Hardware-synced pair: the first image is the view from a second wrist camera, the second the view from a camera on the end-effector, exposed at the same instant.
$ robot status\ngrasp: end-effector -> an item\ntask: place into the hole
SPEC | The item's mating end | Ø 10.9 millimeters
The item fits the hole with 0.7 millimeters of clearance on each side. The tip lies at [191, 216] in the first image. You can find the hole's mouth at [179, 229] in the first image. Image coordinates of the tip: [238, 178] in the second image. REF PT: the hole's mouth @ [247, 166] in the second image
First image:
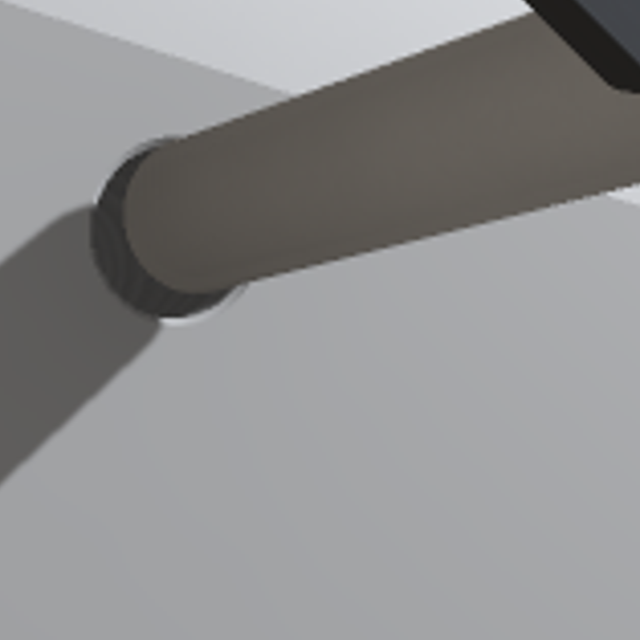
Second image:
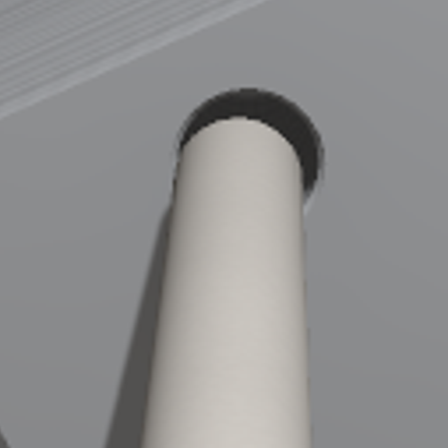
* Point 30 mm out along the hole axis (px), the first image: [416, 162]
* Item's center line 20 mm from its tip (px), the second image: [233, 270]
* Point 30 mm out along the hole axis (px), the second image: [246, 308]
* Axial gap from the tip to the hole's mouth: 3.0 mm
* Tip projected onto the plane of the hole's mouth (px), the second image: [238, 166]
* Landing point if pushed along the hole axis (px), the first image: [170, 222]

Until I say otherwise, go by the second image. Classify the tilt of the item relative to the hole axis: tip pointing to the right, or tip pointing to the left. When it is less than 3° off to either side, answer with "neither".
neither

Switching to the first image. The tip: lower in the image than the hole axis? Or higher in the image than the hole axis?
Higher
